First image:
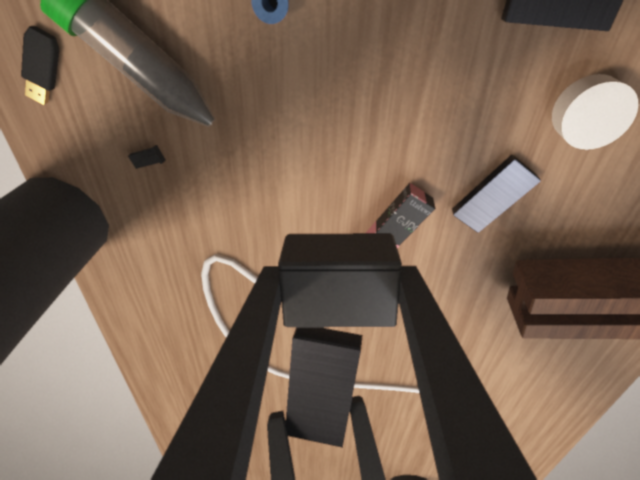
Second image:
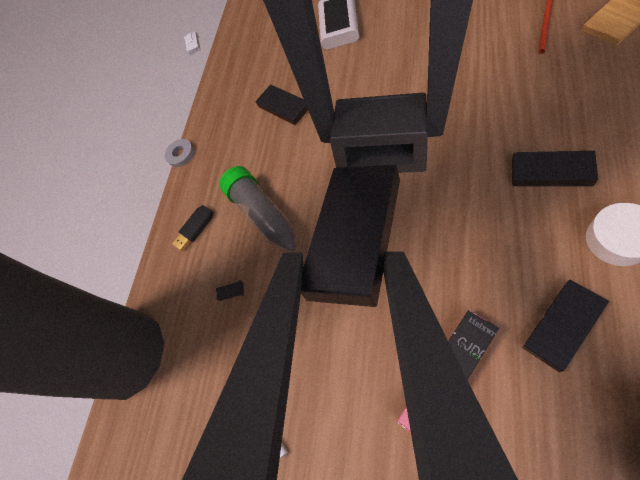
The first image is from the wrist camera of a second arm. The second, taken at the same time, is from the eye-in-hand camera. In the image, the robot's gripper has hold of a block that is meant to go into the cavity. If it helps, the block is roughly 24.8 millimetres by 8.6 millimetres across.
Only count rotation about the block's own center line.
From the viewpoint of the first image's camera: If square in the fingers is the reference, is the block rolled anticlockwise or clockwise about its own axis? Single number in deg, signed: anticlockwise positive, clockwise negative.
-16

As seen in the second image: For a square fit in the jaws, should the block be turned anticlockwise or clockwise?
clockwise

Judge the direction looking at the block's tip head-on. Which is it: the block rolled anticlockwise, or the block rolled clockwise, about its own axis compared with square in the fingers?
clockwise

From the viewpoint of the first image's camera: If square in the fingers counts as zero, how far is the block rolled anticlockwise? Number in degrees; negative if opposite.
-16
